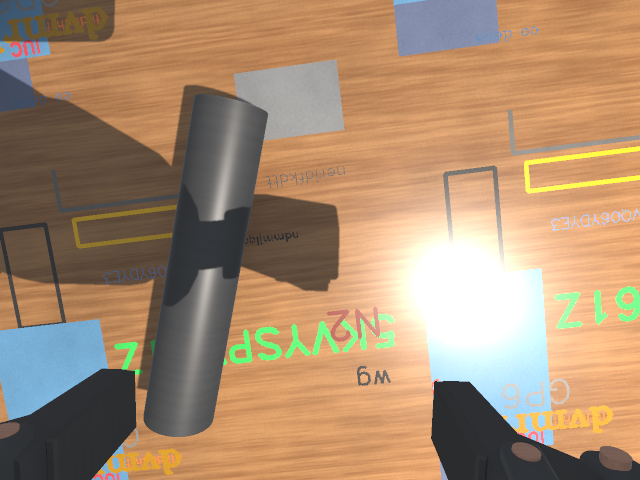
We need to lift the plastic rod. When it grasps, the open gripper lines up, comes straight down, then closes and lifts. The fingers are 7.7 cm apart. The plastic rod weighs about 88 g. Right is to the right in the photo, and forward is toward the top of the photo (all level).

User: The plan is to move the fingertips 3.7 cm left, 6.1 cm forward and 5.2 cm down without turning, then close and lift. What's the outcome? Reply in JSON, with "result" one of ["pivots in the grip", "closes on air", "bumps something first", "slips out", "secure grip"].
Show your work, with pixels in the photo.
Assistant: Open fingertips: (98, 173) and (301, 178)
Their height above the table: 3.4 cm
Way in: clear.
Between the pads: nothing. They close 0.3 cm short of it.
Answer: {"result": "closes on air"}

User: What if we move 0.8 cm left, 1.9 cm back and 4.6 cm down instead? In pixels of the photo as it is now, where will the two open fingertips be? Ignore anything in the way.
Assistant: (175, 385) and (378, 392)

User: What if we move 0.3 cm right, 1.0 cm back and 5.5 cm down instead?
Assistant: (212, 355) and (404, 361)

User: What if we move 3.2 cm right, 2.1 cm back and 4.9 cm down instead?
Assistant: (281, 388) and (483, 395)

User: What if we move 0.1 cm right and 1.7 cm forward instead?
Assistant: (135, 336) and (436, 346)

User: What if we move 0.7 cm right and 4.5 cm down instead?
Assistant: (214, 338) and (422, 345)

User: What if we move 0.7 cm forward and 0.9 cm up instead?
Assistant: (115, 389) and (443, 401)
